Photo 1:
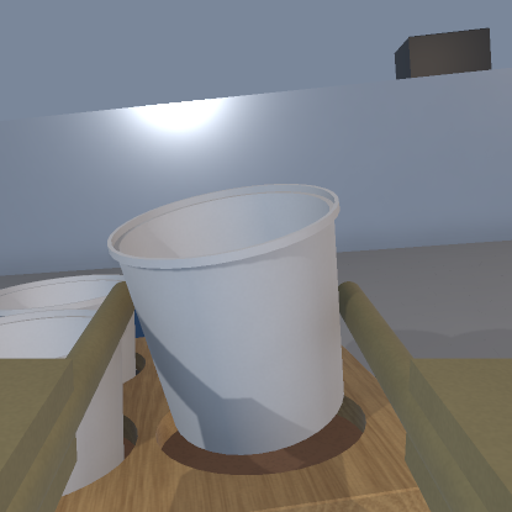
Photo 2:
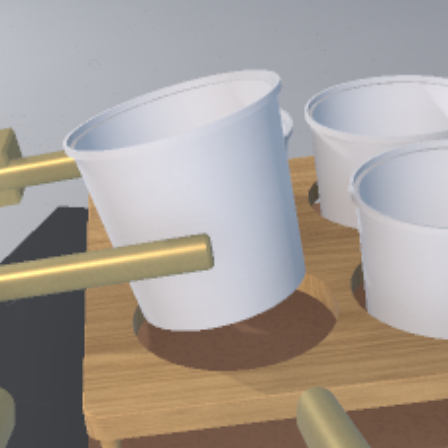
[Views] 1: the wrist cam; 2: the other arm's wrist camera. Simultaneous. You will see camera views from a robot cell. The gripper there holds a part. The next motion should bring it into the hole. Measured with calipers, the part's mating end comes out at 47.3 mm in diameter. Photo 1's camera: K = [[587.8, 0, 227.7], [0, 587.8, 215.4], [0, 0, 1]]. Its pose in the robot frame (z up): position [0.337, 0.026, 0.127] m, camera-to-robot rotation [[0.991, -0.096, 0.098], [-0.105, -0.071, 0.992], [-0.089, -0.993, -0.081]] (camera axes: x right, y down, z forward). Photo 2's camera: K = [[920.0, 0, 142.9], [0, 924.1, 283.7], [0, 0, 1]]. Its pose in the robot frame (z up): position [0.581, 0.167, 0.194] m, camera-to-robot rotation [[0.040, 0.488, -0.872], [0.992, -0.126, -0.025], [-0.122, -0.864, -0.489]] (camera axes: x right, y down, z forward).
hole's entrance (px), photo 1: (259, 420)
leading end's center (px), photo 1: (257, 397)
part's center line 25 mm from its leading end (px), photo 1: (241, 315)
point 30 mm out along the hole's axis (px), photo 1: (250, 316)
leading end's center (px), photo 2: (222, 287)
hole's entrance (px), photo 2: (234, 311)
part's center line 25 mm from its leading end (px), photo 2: (198, 206)
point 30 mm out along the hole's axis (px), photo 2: (225, 216)
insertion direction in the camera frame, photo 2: [0.12, 0.86, 0.49]
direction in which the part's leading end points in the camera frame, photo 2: [0.30, 0.88, 0.37]
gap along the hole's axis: 7.8 mm
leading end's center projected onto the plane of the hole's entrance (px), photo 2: (225, 311)
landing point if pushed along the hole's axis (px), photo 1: (260, 424)

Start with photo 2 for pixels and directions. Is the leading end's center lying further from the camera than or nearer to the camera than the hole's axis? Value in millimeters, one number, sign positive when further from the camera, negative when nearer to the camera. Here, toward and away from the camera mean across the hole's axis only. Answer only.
0.1

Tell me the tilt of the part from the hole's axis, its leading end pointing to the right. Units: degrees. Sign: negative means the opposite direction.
10

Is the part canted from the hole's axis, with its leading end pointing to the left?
no

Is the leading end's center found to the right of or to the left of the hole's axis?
left

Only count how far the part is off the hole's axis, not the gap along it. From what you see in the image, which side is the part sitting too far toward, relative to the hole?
The left

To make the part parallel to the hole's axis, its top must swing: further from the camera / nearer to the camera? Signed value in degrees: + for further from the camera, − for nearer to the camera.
-6

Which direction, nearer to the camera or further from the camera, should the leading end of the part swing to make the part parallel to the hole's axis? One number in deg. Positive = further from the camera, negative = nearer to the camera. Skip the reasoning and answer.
6
